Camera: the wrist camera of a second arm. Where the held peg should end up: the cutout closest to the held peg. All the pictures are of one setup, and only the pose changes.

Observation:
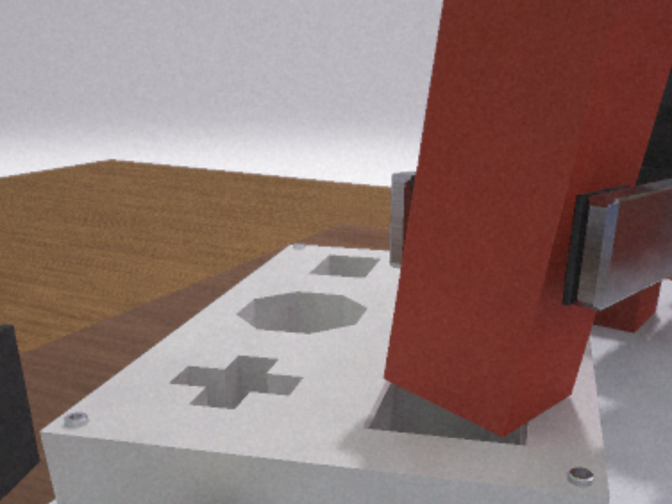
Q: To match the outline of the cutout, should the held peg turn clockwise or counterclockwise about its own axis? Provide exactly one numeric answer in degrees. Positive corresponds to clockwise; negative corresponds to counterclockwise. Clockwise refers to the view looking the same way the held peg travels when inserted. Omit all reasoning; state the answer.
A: -27.4
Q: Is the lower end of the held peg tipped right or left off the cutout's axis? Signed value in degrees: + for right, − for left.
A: -7.7
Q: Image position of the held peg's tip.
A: (479, 386)
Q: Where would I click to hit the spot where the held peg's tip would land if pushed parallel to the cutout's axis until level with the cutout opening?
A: (478, 400)

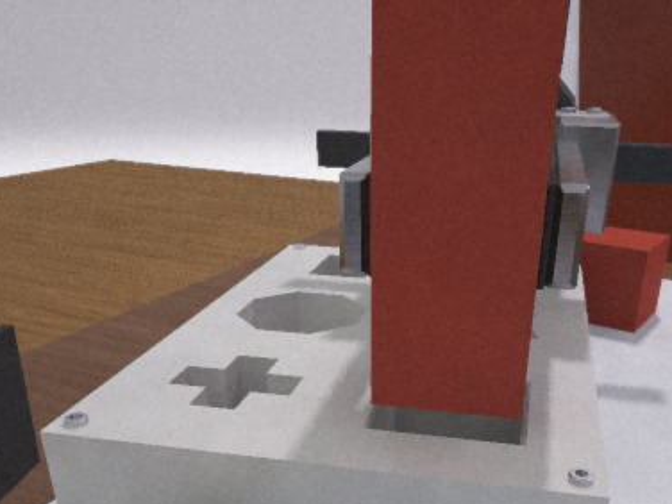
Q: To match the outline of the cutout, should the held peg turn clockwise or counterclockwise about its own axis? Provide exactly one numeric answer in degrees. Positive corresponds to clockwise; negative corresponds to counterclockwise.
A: 0.0
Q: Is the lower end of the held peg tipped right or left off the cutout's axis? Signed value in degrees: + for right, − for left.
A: 0.0
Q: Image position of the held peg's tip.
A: (454, 381)
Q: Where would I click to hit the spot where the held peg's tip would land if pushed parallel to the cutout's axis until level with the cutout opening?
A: (452, 401)

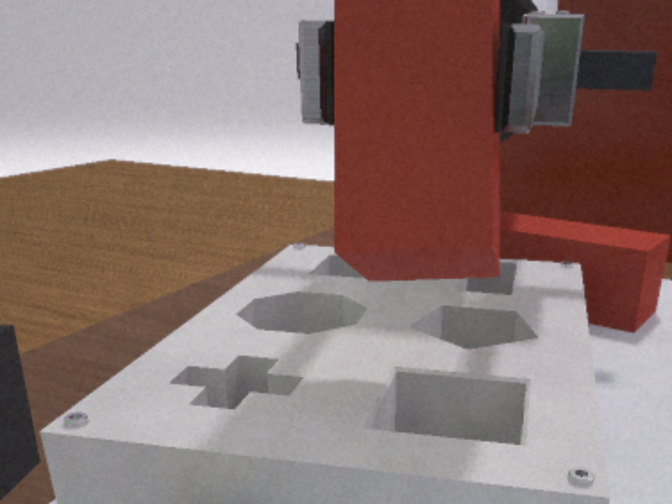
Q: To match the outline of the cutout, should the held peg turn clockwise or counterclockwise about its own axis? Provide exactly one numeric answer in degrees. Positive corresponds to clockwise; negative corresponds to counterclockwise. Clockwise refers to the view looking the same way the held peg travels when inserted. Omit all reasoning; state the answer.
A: 0.0
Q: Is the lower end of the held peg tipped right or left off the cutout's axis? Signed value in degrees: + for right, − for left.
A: 2.8
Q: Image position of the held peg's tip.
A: (423, 265)
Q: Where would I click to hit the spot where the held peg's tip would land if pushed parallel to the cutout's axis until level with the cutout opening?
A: (418, 388)

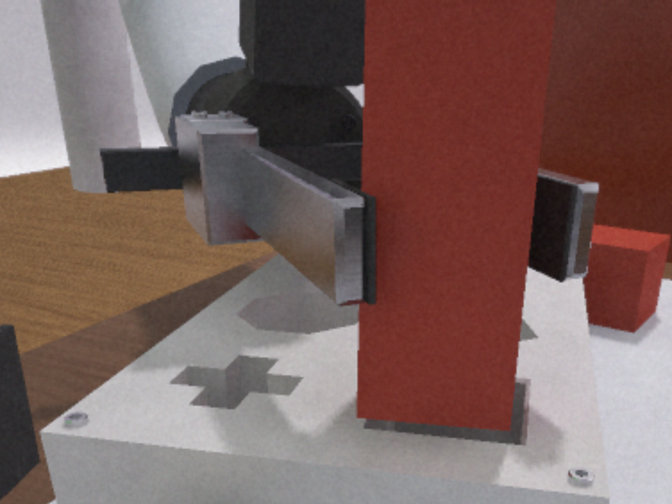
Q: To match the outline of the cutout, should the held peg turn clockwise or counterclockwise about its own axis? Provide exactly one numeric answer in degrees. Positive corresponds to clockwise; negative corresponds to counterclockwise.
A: 3.2
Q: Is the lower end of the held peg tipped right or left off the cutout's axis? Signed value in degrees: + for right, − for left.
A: -0.8
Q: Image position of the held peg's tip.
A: (438, 399)
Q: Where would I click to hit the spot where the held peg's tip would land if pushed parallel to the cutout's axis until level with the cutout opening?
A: (437, 406)

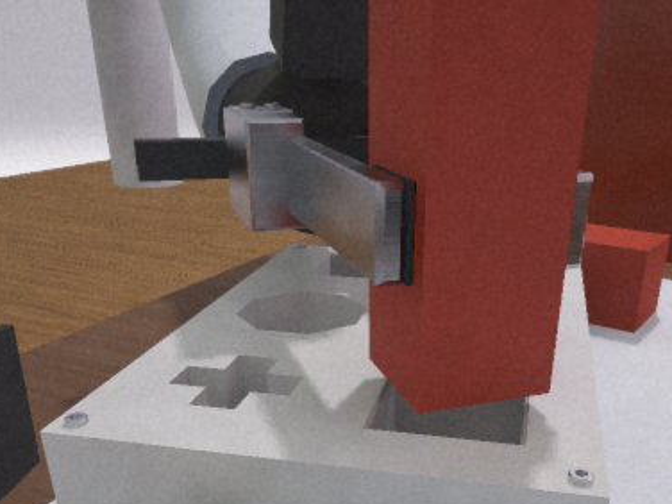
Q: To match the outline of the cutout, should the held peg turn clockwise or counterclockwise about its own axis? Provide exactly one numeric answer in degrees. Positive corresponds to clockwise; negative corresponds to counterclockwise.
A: 31.7
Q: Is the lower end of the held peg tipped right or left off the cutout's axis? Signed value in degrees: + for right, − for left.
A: 0.0
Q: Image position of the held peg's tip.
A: (454, 374)
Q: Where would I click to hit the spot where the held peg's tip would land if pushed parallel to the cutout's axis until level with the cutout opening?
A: (453, 392)
